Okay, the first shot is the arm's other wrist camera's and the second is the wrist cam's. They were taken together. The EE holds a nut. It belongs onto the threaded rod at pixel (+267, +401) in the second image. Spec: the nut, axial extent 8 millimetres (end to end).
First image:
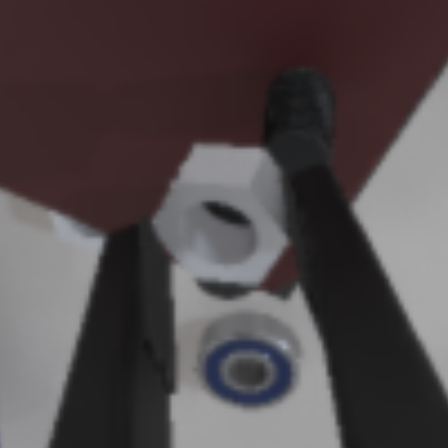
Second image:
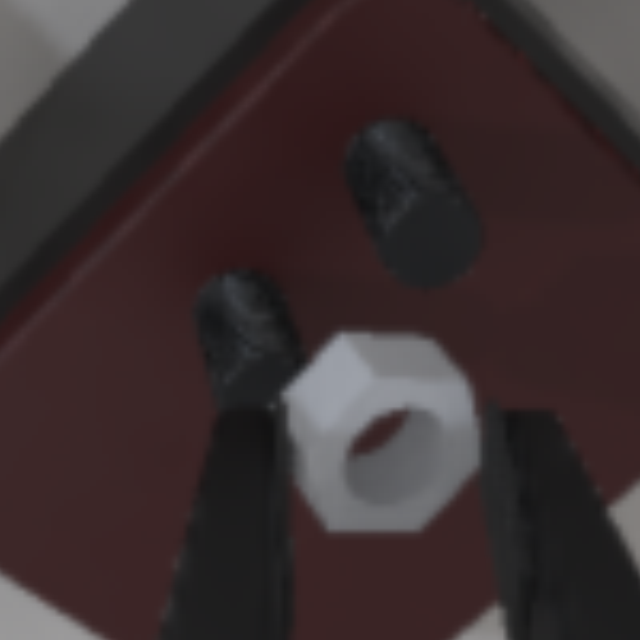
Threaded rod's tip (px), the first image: [295, 163]
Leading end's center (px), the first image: [235, 195]
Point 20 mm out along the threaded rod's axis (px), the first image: [288, 254]
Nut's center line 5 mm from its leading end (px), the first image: [225, 217]
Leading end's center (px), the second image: [361, 409]
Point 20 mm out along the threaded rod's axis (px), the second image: [304, 522]
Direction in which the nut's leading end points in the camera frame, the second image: [-0.33, -0.55, 0.77]
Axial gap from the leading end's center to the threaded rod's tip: 3.4 mm
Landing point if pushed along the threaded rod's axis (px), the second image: [353, 390]
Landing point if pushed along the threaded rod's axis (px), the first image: [237, 180]

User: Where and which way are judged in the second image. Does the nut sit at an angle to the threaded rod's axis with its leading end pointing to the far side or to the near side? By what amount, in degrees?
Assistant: Near side, 3.4 degrees

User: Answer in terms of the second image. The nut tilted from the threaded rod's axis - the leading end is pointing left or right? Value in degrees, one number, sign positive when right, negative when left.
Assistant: -10.0
